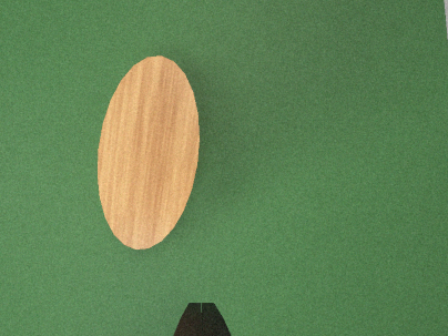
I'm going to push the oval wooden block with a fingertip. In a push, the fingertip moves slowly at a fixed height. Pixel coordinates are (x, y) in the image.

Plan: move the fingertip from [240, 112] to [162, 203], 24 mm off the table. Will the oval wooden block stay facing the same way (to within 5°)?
No
